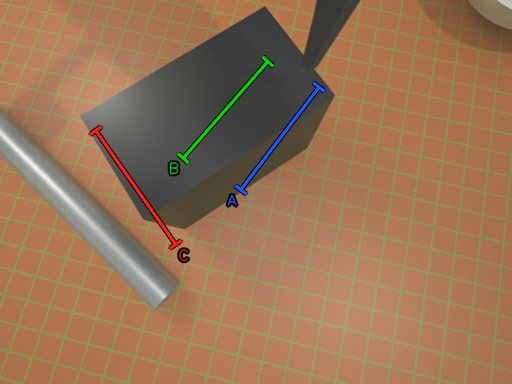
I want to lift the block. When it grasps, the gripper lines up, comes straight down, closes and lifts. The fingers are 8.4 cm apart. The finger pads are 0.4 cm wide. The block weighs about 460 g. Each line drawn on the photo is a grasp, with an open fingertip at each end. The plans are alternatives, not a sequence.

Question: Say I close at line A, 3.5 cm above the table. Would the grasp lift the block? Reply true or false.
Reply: false

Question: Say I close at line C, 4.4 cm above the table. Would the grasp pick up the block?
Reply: No.
